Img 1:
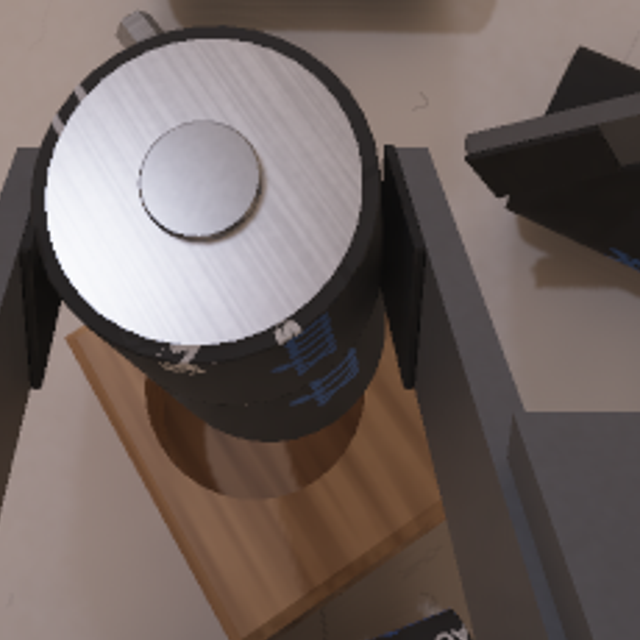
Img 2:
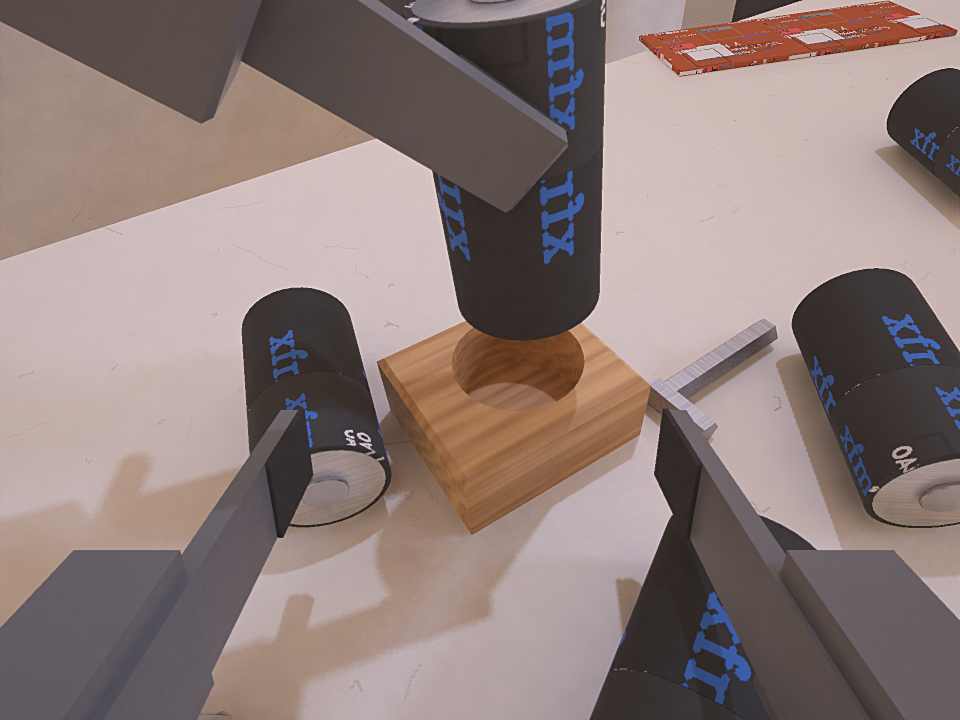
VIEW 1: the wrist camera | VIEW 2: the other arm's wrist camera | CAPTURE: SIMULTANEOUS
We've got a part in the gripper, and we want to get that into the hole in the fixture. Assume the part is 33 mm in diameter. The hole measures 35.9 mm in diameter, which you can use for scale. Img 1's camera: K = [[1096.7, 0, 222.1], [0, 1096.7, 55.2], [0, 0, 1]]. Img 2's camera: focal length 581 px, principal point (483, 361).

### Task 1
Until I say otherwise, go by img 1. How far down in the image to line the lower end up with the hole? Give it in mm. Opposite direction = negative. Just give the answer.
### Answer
+2.8
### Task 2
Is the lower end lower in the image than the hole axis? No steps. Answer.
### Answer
No
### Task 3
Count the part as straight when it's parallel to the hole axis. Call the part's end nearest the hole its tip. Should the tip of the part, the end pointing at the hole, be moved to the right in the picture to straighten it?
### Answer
No
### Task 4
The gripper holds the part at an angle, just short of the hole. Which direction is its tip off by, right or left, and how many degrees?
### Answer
Right, 3 degrees
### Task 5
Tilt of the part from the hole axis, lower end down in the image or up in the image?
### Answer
Up
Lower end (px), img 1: (269, 320)
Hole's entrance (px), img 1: (254, 381)
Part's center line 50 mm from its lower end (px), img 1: (218, 217)
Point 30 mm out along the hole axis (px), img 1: (238, 334)
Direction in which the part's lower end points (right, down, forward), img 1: [0.14, 0.43, 0.89]
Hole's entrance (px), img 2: (517, 358)
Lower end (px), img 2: (527, 293)
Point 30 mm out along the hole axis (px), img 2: (514, 270)
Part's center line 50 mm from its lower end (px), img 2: (508, 66)
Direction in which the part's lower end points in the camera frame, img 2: [0.12, 0.71, 0.69]
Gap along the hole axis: 26.2 mm
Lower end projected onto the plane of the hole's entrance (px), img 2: (528, 369)
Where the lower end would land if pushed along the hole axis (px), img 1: (278, 363)
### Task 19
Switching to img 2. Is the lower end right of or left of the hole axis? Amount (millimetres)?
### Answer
Right, 2.9 mm
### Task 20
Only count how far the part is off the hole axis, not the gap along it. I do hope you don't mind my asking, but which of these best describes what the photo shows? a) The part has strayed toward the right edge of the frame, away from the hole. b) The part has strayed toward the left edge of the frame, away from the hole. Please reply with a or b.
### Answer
a
